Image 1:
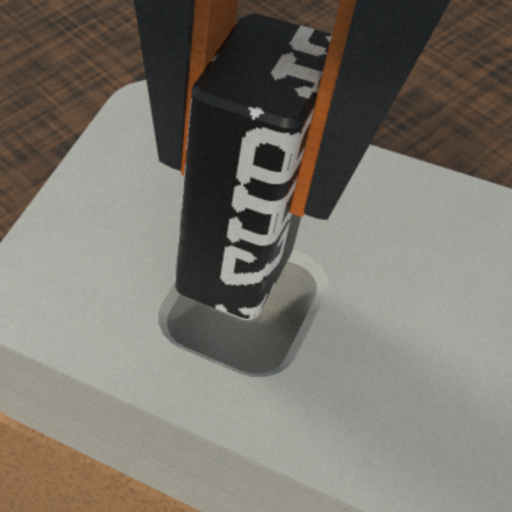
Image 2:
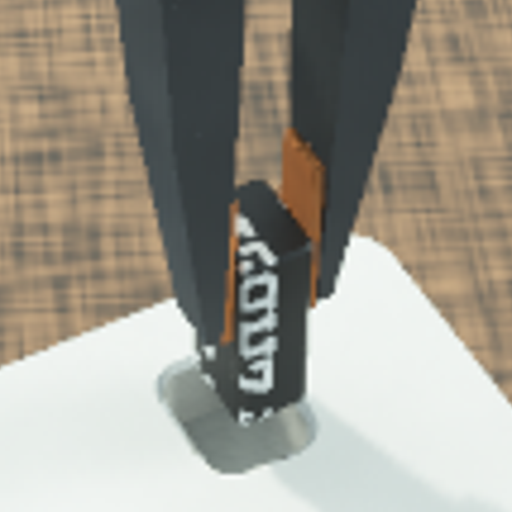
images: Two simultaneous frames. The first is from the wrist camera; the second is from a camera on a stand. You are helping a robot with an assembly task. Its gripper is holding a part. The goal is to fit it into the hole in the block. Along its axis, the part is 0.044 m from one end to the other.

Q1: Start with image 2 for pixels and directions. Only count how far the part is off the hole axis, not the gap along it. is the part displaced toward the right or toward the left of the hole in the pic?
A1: toward the right
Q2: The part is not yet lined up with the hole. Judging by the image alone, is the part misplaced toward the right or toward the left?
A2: Toward the right
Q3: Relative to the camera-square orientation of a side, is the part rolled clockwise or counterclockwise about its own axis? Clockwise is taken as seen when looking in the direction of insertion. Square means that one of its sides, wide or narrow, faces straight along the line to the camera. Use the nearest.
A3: Counterclockwise
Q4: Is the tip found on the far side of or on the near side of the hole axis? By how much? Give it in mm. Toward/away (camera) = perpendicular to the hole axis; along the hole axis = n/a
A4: Far side, 1 mm
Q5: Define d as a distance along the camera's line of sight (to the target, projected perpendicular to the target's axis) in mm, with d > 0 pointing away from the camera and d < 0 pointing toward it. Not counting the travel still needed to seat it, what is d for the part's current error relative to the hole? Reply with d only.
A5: 1
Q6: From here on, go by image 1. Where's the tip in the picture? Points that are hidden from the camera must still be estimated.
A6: (233, 269)
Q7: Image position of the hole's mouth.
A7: (243, 299)
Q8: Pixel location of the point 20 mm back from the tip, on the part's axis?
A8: (248, 188)
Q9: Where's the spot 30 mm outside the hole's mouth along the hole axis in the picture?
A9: (266, 181)
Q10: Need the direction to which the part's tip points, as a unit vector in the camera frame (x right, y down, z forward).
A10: [0.08, 0.56, 0.83]
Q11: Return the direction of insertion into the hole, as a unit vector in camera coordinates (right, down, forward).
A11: [0.08, 0.56, 0.83]
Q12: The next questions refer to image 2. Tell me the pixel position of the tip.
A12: (248, 377)
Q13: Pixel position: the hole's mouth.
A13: (235, 406)
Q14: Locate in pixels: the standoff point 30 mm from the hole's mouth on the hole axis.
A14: (239, 303)
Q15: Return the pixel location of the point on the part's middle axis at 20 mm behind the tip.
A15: (251, 308)
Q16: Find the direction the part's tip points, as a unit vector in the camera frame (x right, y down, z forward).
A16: [0.07, 0.78, 0.62]
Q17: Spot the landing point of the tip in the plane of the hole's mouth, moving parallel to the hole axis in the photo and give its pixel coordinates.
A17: (248, 401)
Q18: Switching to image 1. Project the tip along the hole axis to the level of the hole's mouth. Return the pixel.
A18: (229, 294)
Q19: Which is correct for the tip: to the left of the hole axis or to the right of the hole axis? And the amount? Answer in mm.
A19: Left, 3 mm
